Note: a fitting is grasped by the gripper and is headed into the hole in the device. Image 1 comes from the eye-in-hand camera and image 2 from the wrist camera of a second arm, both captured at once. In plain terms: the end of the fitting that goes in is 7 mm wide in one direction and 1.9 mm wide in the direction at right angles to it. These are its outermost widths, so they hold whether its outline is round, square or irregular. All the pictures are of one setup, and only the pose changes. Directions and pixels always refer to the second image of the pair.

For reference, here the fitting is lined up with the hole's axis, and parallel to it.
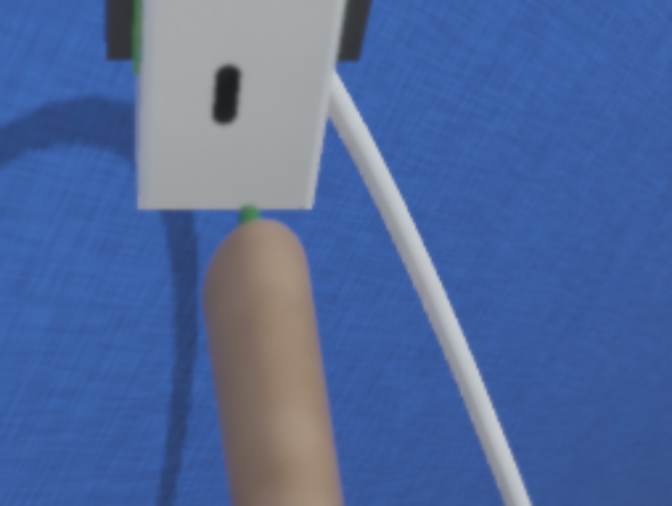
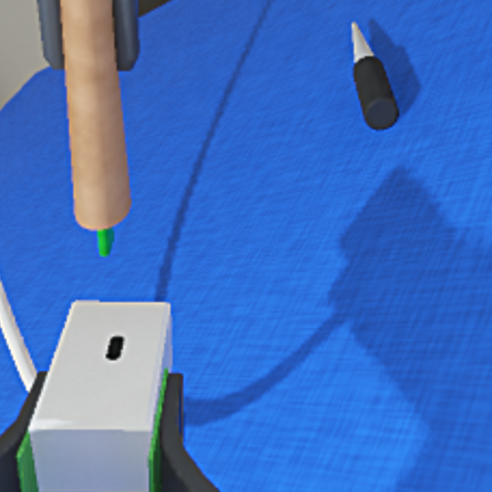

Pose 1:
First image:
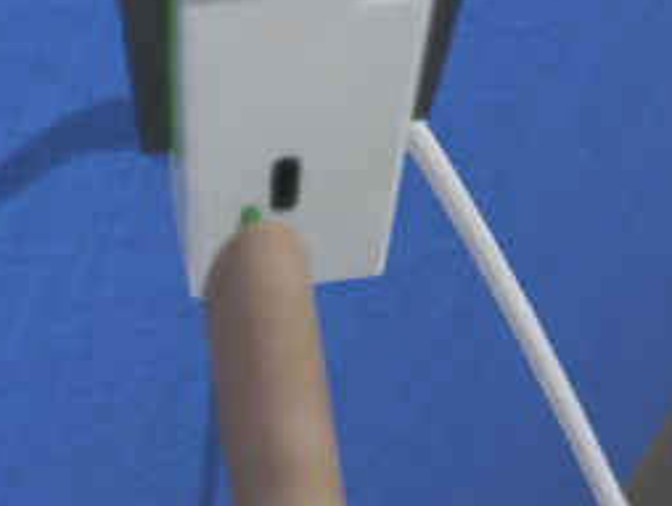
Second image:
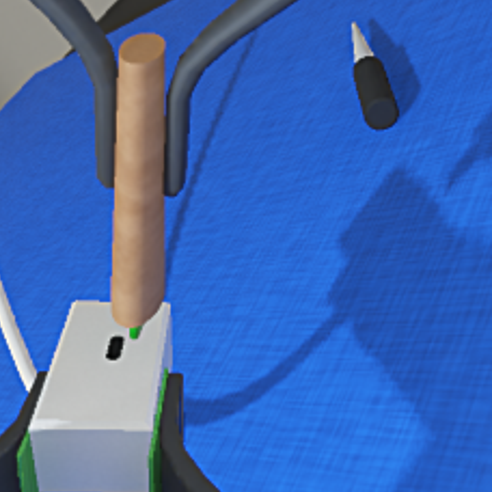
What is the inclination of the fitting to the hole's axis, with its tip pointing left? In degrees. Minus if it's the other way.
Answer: 3

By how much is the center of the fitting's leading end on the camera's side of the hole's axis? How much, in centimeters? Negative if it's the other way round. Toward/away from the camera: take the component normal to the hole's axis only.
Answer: -0.20

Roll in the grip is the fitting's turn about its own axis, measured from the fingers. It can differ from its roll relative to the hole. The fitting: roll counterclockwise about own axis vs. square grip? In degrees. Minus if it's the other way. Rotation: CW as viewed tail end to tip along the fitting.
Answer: -4

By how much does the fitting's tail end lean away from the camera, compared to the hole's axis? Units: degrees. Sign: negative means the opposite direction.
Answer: -9

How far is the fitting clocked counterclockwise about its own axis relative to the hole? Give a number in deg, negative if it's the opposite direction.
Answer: -9

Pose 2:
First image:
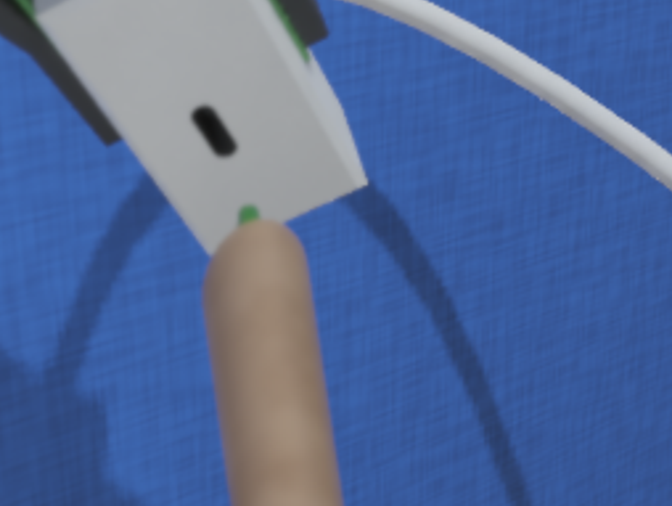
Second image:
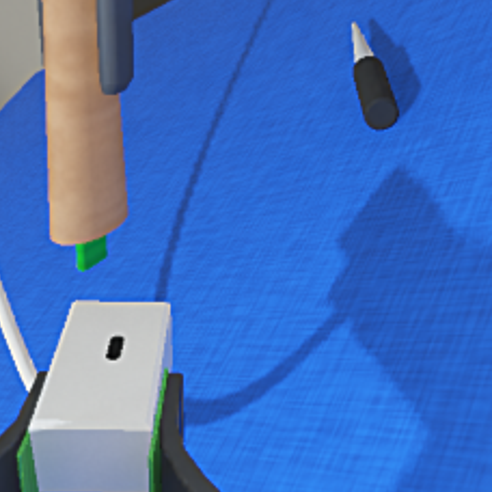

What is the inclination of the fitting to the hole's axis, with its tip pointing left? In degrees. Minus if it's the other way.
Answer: 2

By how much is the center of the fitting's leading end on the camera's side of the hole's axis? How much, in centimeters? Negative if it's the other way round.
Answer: 0.27

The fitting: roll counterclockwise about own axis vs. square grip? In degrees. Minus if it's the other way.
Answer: 0

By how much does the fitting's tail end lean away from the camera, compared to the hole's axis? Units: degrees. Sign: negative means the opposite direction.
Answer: -2

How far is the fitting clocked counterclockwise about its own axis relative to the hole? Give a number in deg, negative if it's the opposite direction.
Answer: -31

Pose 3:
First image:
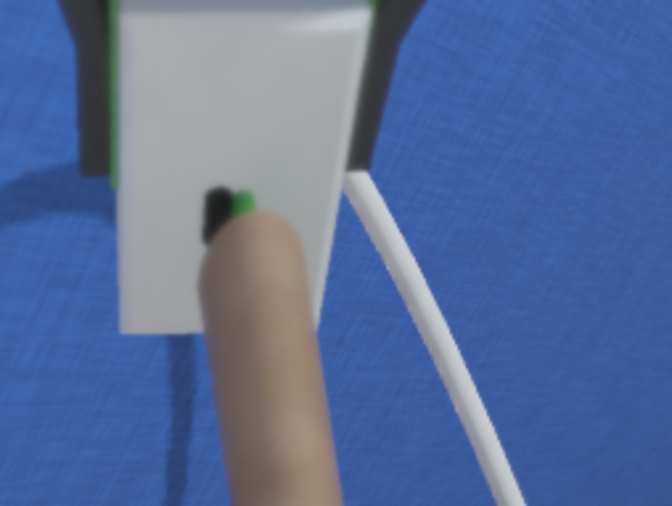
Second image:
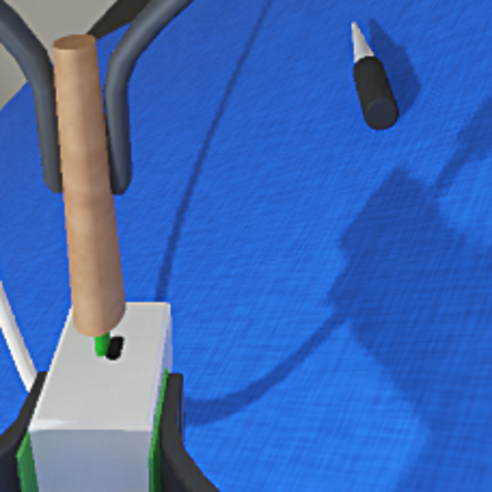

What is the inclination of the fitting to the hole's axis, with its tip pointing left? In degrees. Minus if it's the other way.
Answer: 0

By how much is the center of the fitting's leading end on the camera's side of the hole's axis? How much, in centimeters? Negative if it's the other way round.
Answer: 0.07

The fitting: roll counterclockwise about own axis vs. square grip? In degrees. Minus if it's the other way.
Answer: 0

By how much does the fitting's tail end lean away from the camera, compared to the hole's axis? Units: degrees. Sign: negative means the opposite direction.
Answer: 2

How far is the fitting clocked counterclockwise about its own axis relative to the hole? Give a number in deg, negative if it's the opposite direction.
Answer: -1

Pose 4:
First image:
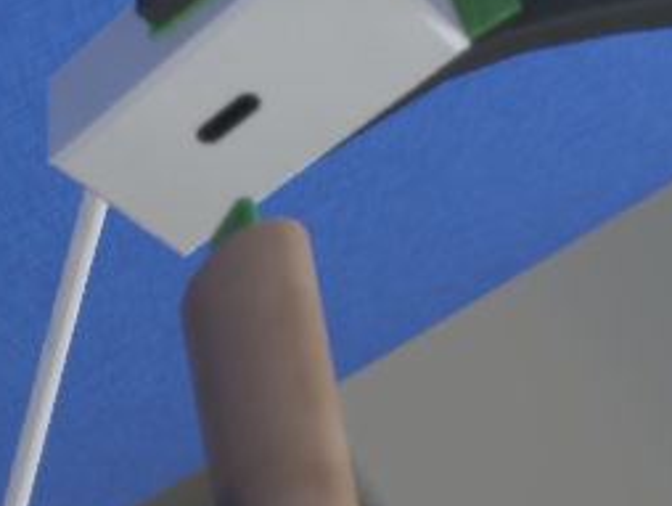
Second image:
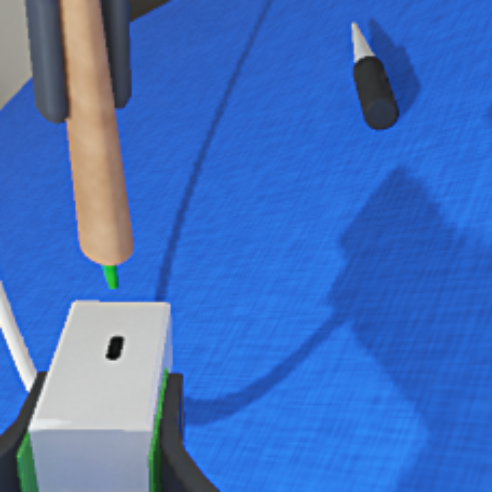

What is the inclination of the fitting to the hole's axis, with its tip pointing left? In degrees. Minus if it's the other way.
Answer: -2

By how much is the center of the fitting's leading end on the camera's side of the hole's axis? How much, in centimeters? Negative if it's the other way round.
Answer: -0.15

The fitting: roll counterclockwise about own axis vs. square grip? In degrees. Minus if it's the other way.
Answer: -24

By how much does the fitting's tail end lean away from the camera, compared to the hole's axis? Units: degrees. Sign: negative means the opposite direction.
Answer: 0

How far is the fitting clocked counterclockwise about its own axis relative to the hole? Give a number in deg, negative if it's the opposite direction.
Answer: 20

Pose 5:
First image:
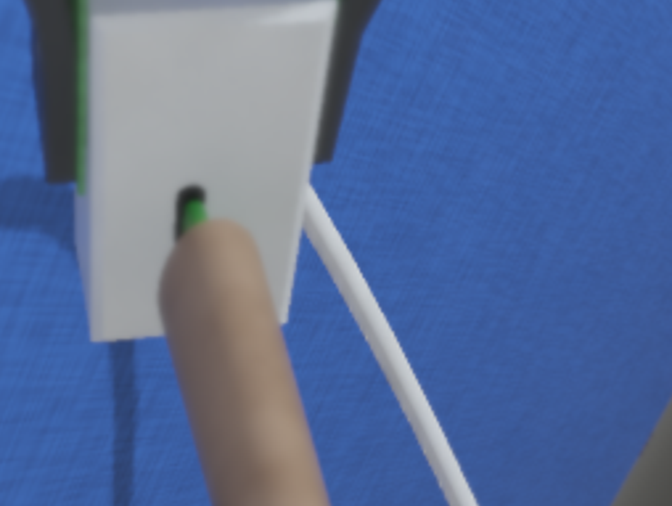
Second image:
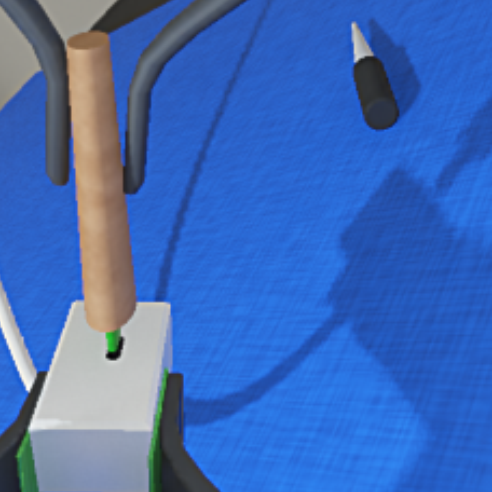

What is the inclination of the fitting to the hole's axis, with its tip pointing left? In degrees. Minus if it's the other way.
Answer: 0

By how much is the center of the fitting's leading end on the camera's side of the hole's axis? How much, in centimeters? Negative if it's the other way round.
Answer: -0.04

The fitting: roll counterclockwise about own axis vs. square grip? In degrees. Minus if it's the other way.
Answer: 0

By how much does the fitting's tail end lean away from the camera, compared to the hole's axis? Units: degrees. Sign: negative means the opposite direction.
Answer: 0

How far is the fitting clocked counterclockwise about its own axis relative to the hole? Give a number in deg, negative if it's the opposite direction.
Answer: 0
